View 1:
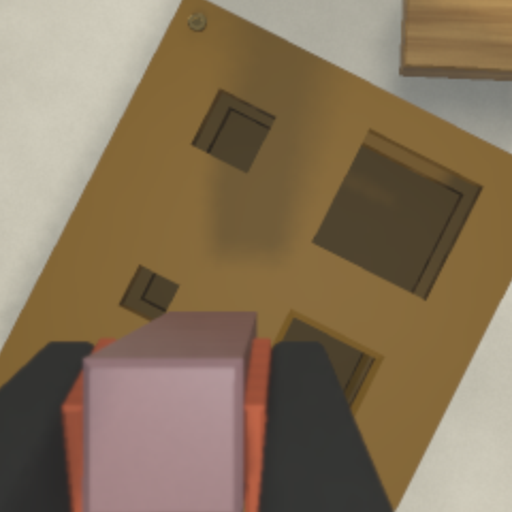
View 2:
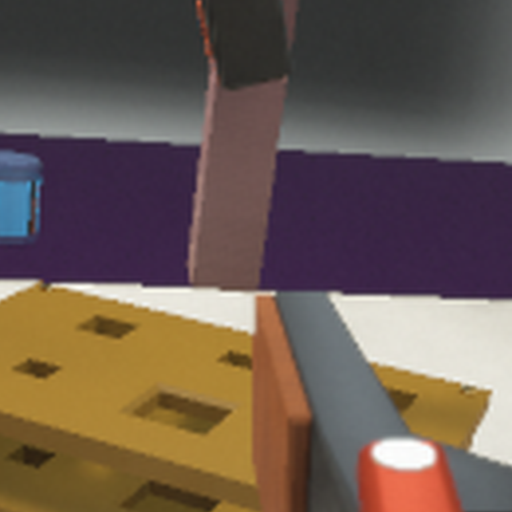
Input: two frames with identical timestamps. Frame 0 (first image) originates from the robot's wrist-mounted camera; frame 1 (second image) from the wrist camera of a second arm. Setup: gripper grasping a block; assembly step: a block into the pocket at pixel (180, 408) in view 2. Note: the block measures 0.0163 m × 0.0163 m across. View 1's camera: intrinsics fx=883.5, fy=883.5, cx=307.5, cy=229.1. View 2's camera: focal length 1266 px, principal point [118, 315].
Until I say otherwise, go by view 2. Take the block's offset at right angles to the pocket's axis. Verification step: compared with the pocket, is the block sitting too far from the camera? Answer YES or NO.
YES
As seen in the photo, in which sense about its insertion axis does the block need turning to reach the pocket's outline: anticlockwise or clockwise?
clockwise
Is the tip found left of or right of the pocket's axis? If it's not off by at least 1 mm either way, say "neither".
right
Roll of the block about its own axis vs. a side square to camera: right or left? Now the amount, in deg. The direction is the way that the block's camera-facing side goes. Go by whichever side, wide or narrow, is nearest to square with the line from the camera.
Can't tell exactly from this view: probably between 18° left and 11° right. I'd look again from closer, or from another side.
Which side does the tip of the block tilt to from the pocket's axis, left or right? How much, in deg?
0°
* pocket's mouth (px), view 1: [314, 379]
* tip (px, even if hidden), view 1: [213, 354]
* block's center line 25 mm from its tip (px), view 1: [202, 372]
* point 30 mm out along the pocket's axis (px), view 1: [315, 403]
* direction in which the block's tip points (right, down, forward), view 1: [-0.04, 0.03, 1.00]
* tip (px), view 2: [221, 280]
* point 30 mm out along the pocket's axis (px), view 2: [193, 291]
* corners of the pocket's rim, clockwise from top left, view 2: [126, 411], [160, 385], [233, 405], [202, 432]
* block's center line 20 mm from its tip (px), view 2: [231, 204]
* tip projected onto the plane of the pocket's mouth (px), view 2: [209, 381]
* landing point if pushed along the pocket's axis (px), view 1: [227, 340]
